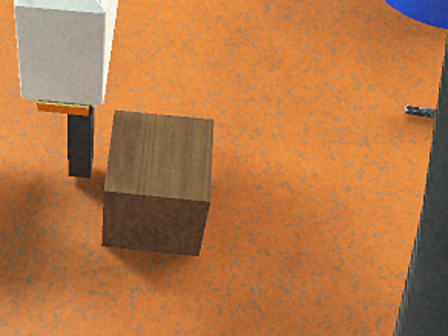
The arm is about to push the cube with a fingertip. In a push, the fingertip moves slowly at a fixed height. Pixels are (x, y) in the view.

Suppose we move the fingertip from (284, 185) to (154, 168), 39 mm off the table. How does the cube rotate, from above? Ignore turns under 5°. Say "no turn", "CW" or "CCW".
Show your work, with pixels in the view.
In the view, it goes mostly left.
The center of mass is at (156, 183). Projected to the push's height, it's at (158, 169).
The push's line passes through the center of mass.
Pushing left, through the center of mass, slides it with almost no turn.
Answer: no turn
